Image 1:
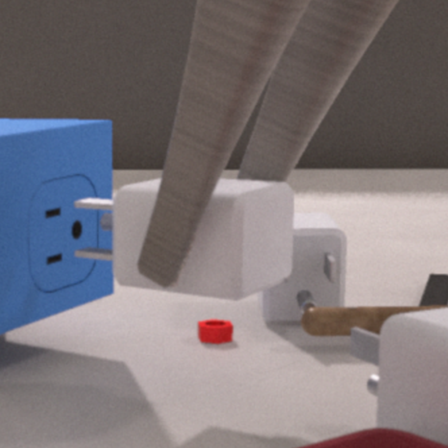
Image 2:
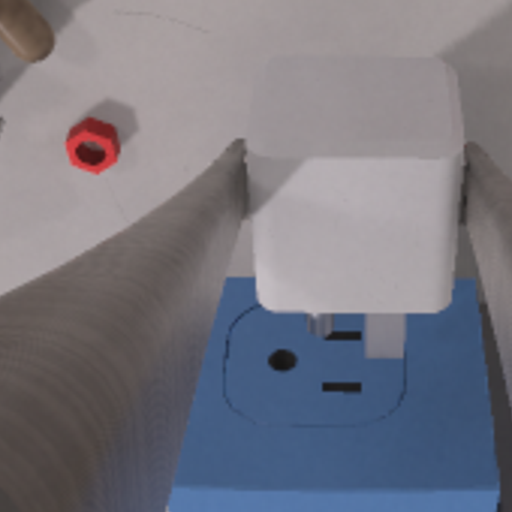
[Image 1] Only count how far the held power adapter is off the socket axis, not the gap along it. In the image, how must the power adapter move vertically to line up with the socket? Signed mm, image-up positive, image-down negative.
-2.9 mm
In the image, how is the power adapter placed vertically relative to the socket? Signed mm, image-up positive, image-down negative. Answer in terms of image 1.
+2.9 mm
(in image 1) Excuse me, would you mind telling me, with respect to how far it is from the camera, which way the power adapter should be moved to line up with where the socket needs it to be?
Farther from the camera
